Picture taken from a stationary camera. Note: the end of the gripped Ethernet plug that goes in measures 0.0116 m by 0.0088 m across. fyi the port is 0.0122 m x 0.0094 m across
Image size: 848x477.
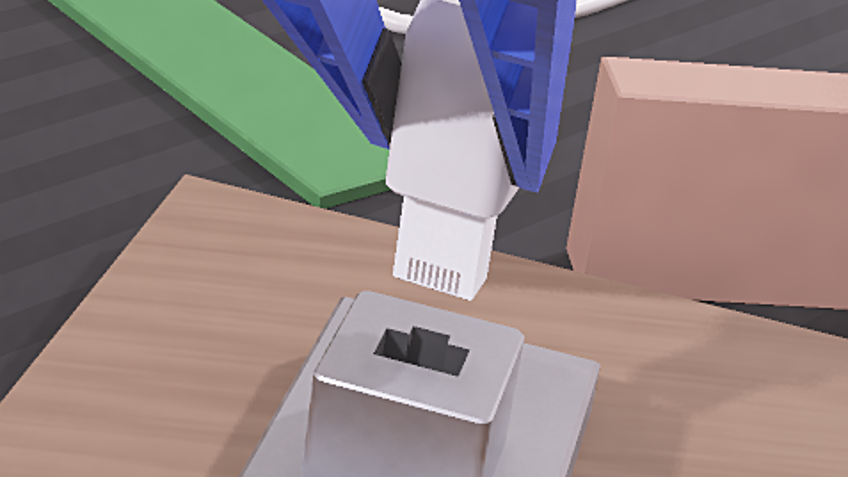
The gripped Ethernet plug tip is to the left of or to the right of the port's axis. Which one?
right
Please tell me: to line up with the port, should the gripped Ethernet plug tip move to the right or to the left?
left
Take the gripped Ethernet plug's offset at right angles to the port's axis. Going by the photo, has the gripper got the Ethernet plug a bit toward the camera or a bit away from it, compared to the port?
A bit away from the camera, 6 mm.
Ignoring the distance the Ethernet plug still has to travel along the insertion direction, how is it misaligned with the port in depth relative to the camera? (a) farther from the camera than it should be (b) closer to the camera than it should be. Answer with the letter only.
a
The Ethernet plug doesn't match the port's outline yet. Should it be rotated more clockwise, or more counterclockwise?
It should be rotated more counterclockwise.
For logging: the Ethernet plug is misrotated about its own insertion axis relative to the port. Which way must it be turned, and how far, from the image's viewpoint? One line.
counterclockwise 5.9 degrees
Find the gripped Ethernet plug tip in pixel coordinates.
[439, 278]
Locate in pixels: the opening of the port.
[421, 351]
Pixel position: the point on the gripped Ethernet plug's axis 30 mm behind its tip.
[469, 86]
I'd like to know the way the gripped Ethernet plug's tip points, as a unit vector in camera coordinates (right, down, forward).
[-0.10, 0.90, 0.41]
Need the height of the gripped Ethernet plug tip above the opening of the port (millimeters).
9 mm
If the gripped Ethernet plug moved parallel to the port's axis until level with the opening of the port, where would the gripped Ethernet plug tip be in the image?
[431, 331]
